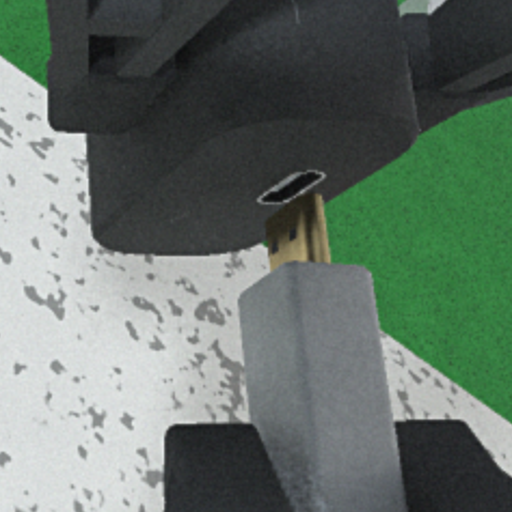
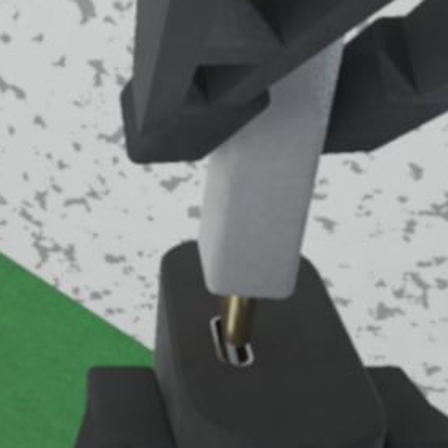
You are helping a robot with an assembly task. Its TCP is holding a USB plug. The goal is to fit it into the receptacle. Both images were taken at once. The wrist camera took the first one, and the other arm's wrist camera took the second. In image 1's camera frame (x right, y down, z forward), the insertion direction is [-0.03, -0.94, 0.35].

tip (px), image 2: [232, 324]

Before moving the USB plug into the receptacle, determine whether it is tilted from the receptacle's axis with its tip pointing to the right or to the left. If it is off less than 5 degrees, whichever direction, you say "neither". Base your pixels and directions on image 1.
neither
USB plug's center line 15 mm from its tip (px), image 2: [253, 200]
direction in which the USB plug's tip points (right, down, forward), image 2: [-0.02, 0.89, 0.46]
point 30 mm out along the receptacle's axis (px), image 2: [260, 68]
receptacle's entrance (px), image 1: [290, 187]
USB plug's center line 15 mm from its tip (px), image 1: [312, 369]

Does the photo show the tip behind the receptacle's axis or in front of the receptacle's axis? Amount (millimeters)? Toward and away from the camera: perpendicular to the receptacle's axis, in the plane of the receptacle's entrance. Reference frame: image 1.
0 mm
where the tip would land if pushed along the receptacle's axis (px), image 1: [289, 188]
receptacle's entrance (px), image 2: [231, 340]
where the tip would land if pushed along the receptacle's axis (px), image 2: [230, 339]

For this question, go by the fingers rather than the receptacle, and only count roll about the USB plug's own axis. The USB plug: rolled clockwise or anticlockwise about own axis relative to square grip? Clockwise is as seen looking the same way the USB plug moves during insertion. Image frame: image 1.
clockwise
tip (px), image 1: [292, 208]

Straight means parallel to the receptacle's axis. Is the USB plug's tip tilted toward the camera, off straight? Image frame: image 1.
No.

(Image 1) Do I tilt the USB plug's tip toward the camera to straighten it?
Yes.
